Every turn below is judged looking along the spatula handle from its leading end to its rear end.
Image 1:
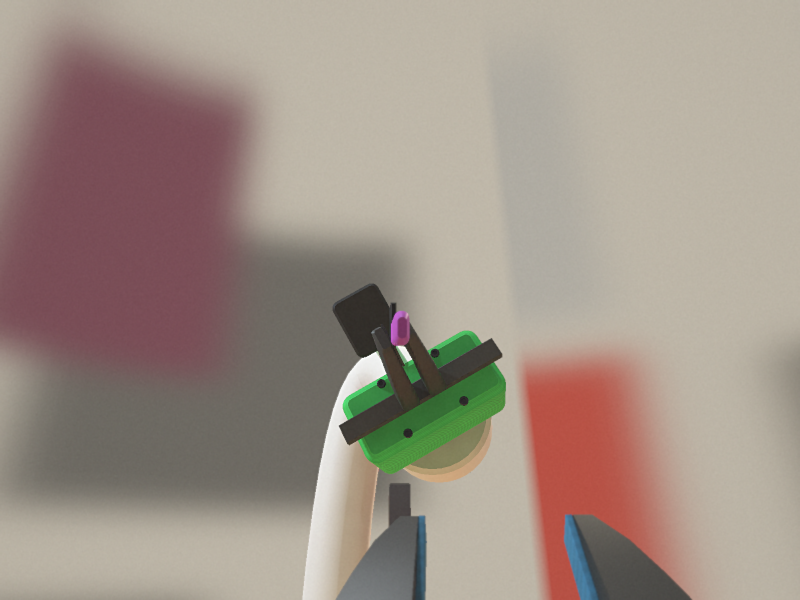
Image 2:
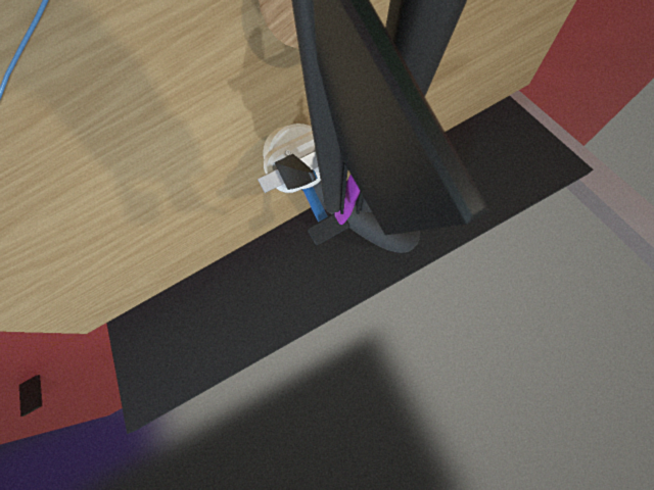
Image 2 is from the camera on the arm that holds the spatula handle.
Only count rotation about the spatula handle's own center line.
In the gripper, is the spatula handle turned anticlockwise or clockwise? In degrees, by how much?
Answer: 29.6° clockwise
